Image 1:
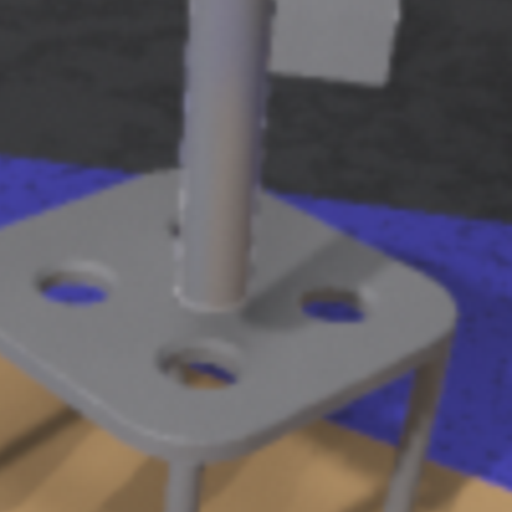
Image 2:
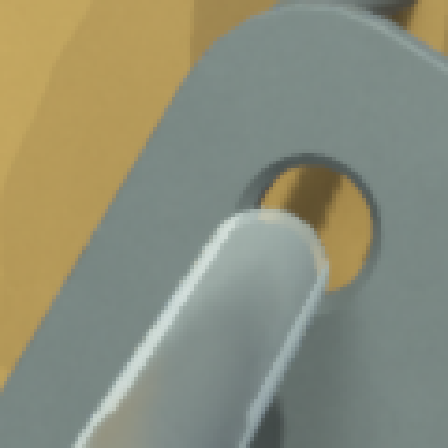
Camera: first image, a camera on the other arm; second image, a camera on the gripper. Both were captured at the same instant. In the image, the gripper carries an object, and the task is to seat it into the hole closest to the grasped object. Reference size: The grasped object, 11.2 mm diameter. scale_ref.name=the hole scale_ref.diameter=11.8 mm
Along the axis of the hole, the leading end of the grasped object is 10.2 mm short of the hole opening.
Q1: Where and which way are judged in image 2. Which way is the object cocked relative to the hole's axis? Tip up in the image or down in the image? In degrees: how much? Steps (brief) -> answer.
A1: Tip at (267, 267)
30 mm back along its center line: (176, 423)
If it were straight, that would be at (146, 347)
The difference has a component of 77.2 px down in the image
At about 14.09 px/mm, that's 77.2 / 14.09 = 5.5 mm
Its tail end leans asin(5.5 / 30) = 11° that way, so its tip points up in the image
Answer: Up, 11 degrees
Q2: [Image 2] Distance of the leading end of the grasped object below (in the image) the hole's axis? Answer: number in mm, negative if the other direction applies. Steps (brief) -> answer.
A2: Tip at (267, 267), hole at (306, 234)
Gap along the axis ≈ 10.2 mm
Pushed straight in, it lands at (301, 245)
Its miss has a component of 10.7 px down in the image
Scale that way ≈ 11.38 px/mm
Offset = 10.7 / 11.38 = 0.9 mm
Answer: +0.9
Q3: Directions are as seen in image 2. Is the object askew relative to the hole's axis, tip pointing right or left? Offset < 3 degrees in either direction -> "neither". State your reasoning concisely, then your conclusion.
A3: Tip at (267, 267)
30 mm back along its center line: (176, 423)
If it were straight, that would be at (146, 347)
The difference has a component of 30.9 px right
At about 12.77 px/mm, that's 30.9 / 12.77 = 2.4 mm
Its tail end leans asin(2.4 / 30) = 5° that way, so its tip points left
Answer: Left
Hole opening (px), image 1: (202, 362)
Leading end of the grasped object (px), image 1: (212, 301)
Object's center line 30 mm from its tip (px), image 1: (226, 92)
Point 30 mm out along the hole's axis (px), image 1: (221, 179)
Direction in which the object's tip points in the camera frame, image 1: [-0.01, 0.87, 0.50]
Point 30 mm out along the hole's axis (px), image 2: (197, 305)
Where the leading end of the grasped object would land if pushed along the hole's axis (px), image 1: (206, 359)
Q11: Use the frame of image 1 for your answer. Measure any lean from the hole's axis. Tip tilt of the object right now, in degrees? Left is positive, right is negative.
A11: -2°
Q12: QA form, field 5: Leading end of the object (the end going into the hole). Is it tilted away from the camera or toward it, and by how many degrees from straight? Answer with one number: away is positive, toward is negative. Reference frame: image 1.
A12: -11°
